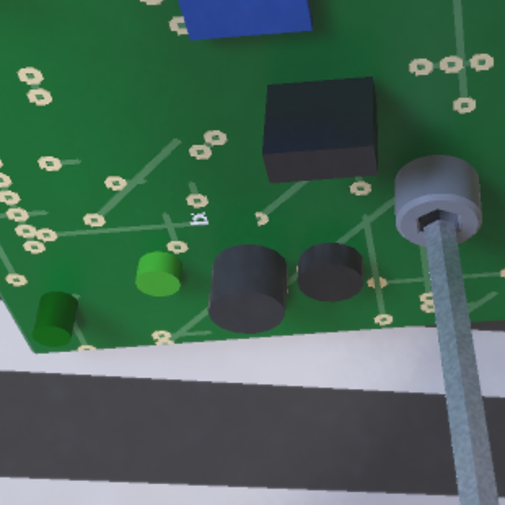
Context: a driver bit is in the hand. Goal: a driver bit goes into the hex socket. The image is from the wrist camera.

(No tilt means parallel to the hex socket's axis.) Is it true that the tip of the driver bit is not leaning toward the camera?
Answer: Yes
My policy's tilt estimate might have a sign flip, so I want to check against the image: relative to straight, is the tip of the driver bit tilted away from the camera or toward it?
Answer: The tip is tilted away from the camera.
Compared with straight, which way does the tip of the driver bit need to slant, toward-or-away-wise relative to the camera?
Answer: Toward the camera
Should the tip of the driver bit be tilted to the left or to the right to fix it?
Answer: The tip should be tilted to the right.
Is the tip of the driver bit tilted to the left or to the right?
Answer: The tip is tilted to the left.
